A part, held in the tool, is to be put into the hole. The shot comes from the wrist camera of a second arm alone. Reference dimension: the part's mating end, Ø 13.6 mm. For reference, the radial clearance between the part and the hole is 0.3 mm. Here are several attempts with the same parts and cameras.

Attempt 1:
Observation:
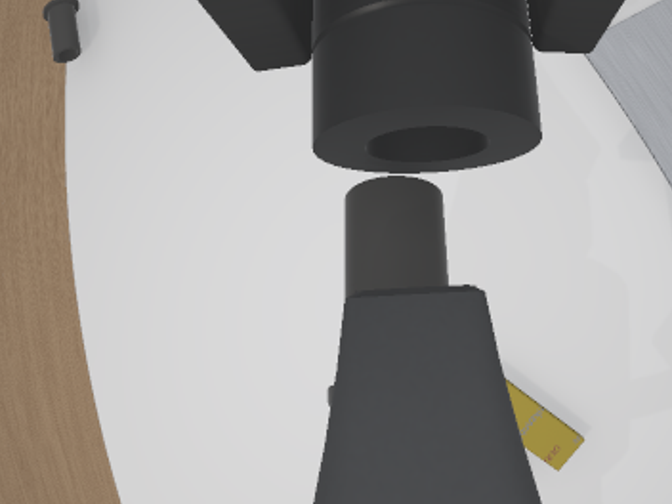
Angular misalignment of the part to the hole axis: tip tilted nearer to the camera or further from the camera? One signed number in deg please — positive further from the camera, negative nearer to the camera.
16
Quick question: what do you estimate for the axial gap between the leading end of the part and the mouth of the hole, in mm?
3.4

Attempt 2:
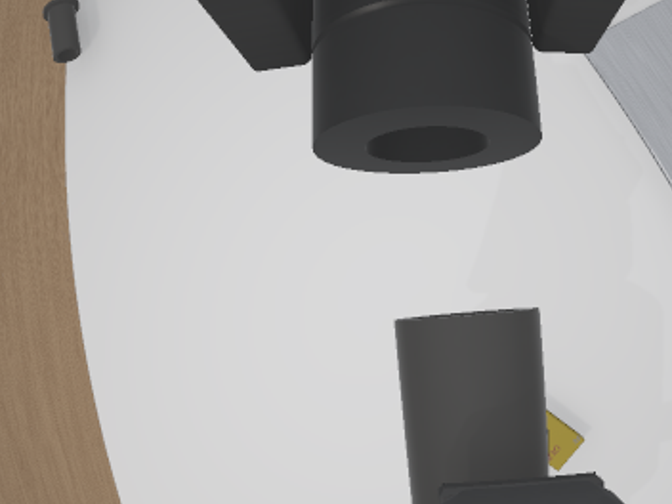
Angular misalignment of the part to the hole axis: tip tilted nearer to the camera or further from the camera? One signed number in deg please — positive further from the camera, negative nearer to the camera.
0
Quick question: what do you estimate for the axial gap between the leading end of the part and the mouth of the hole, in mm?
19.1

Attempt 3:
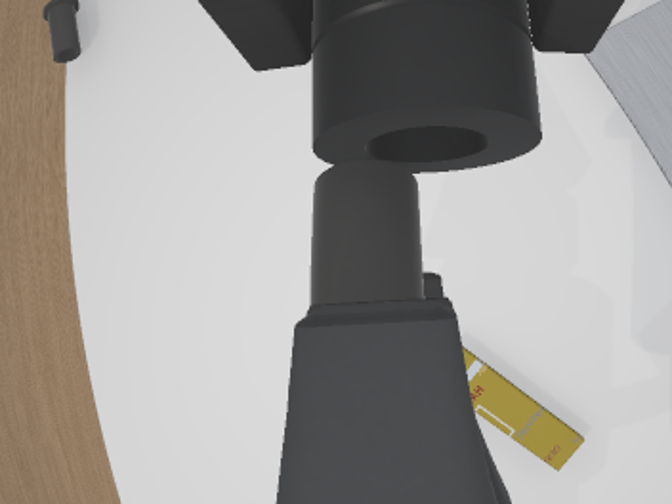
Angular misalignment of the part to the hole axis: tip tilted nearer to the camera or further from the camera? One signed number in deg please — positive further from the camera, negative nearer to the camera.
20
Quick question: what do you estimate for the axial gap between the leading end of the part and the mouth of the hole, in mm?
2.7

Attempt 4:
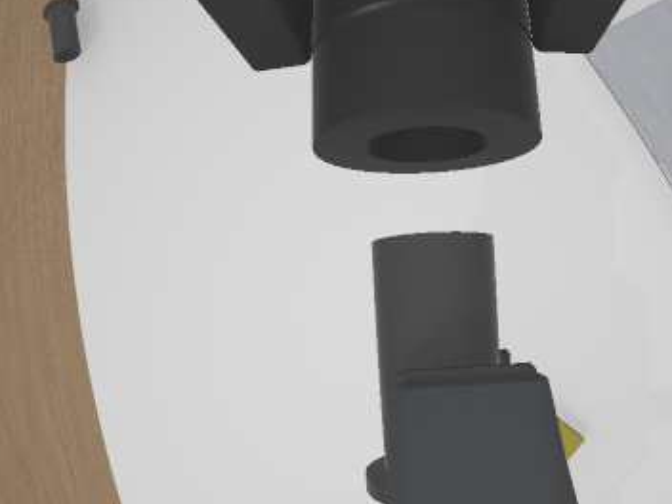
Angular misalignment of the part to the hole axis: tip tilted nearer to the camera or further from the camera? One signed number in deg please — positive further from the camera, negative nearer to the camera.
0
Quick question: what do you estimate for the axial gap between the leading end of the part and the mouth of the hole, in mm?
10.9

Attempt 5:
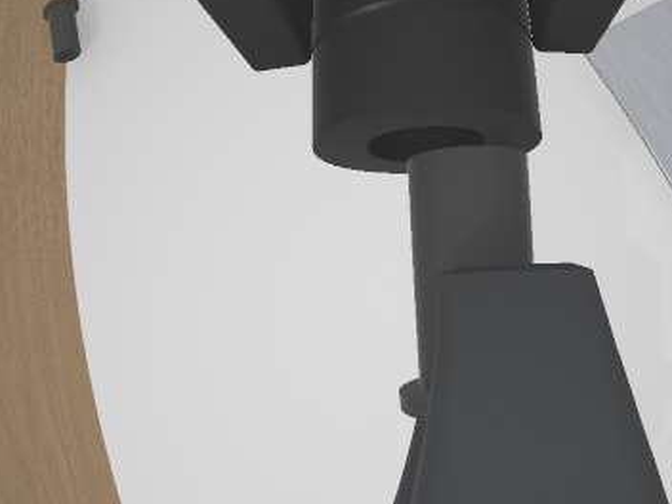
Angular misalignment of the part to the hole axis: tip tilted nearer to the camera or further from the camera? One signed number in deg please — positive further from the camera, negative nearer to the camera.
-3
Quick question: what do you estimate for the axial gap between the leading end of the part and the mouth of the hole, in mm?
1.9
